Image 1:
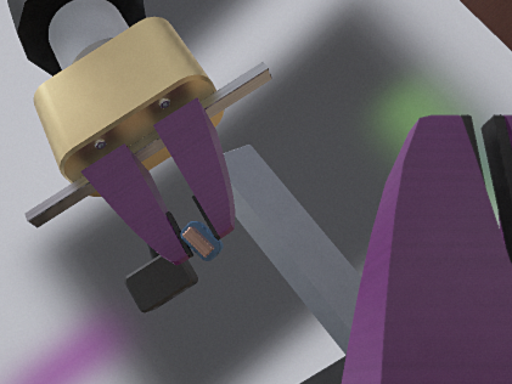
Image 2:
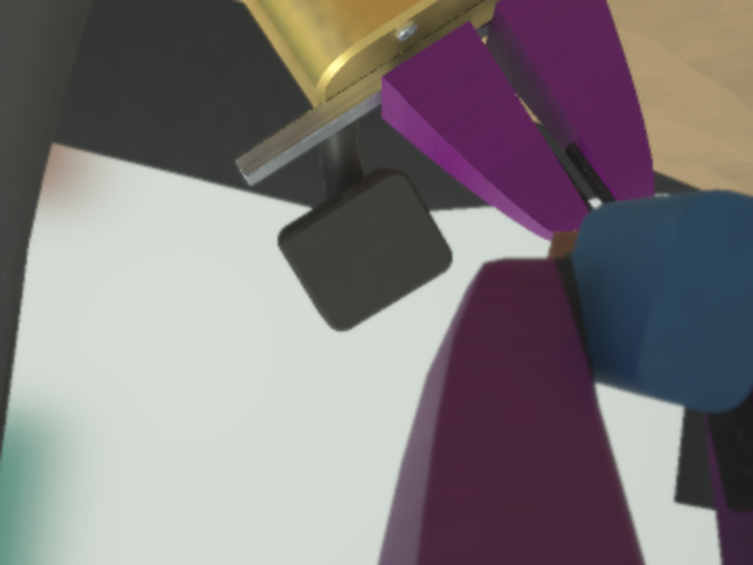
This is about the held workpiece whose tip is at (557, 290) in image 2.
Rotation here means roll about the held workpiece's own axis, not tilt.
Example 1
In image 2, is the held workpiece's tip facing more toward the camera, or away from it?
away

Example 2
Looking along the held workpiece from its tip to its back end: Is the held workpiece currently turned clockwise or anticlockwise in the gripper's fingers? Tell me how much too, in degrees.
anticlockwise, 13°

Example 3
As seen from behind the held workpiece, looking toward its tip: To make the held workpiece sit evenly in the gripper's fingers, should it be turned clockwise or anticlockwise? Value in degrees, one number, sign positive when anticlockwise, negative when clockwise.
13

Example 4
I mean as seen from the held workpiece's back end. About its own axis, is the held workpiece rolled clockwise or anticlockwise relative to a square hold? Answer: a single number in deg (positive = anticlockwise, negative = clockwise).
-13

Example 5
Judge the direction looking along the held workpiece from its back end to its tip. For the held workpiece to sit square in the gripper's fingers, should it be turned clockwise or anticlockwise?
anticlockwise
